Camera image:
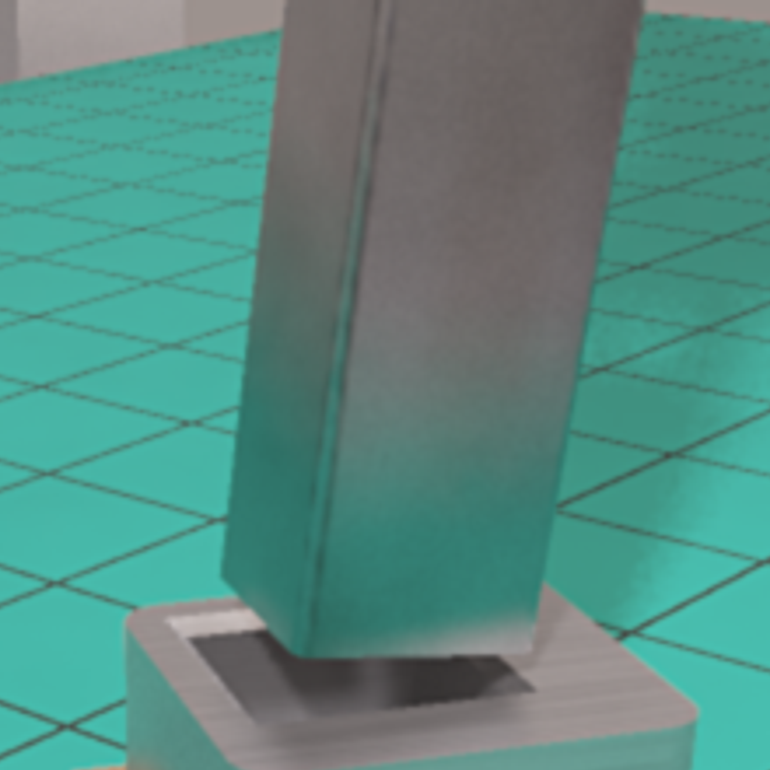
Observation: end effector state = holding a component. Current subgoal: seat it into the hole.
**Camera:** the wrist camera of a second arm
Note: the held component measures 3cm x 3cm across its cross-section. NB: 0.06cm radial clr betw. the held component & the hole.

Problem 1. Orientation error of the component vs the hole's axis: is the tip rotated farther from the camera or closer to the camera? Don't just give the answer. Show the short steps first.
If it were straight, the component would be seen about 69° from end-on
It's seen about 71° from end-on
Its upper end leans 71 - 69 = 2° farther from the camera, so its tip points closer to the camera
Answer: Closer

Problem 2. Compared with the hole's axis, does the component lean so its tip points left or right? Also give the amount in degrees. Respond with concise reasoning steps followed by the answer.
Tip at [370, 611]
50 mm back along its center line: [432, 186]
If it were straight, that would be at [389, 188]
The difference has a component of 42.5 px right
At about 9.11 px/mm, that's 42.5 / 9.11 = 4.7 mm
Its upper end leans asin(4.7 / 50) = 5° that way, so its tip points left
Answer: Left, 5°

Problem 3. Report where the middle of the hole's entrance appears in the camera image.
[344, 653]

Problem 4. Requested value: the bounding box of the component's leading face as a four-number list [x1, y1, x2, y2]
[214, 569, 537, 658]

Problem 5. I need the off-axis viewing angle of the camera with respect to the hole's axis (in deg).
68°

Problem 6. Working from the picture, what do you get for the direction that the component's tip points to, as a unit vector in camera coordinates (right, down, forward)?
[-0.07, 0.90, 0.44]

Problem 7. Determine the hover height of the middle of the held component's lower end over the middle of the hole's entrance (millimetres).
5.5 mm

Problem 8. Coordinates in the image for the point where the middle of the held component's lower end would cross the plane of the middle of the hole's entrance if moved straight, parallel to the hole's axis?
[369, 653]
